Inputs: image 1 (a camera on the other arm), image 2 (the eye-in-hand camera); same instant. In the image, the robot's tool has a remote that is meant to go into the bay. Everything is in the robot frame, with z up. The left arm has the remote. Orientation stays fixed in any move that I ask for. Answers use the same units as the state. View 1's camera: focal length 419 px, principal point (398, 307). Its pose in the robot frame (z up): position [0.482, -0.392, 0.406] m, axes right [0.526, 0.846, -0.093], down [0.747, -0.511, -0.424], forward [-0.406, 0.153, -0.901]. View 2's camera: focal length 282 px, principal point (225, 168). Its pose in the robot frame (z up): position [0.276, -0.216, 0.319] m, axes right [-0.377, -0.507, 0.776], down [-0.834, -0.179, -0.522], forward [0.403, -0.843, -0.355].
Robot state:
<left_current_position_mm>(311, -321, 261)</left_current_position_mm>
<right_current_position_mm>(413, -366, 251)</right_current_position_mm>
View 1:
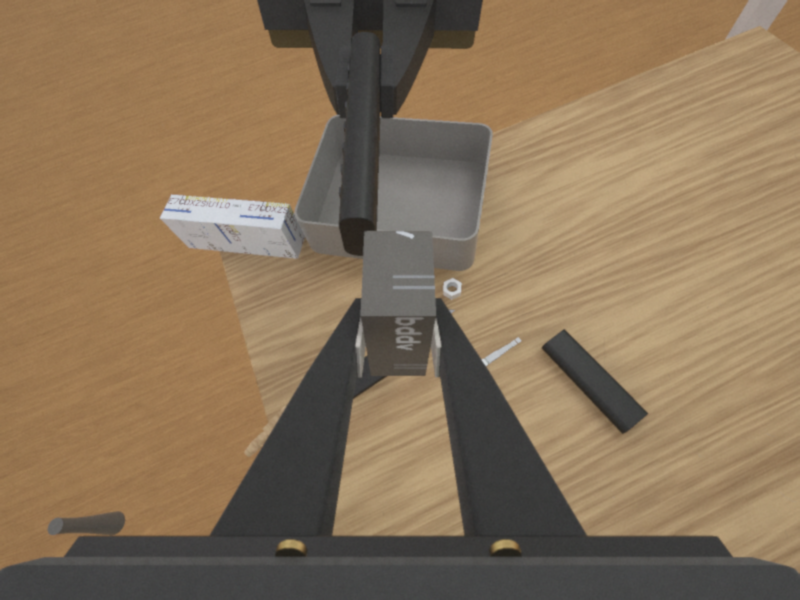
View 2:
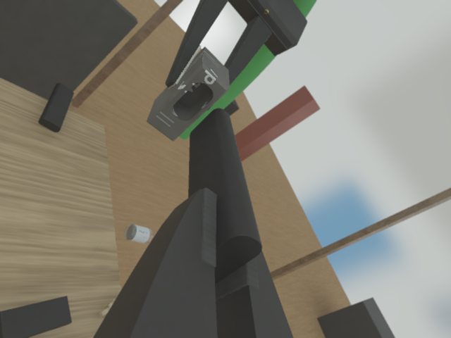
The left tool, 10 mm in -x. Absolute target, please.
(301, -321, 261)
